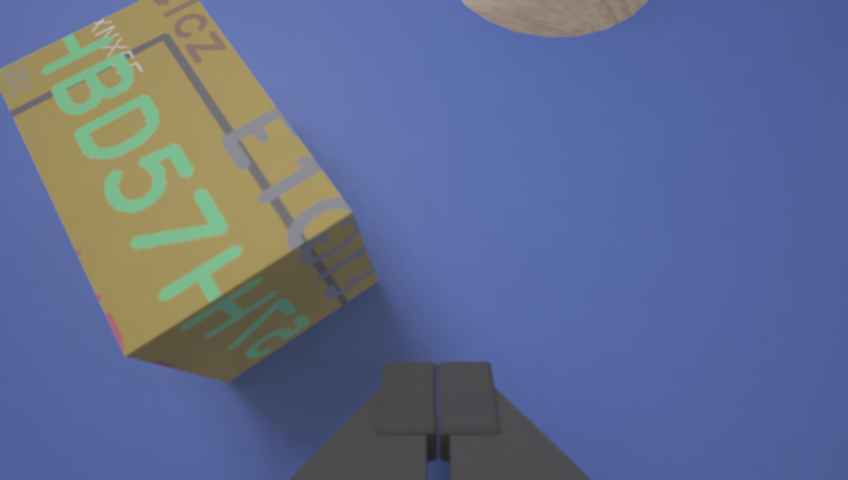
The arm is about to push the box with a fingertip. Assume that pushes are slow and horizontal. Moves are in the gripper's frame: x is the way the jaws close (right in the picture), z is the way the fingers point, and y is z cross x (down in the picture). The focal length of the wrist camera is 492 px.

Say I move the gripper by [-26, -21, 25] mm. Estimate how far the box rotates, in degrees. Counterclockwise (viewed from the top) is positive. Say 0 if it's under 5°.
8

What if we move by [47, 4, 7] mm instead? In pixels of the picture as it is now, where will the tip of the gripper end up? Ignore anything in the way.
[669, 363]

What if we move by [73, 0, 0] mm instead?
[835, 372]
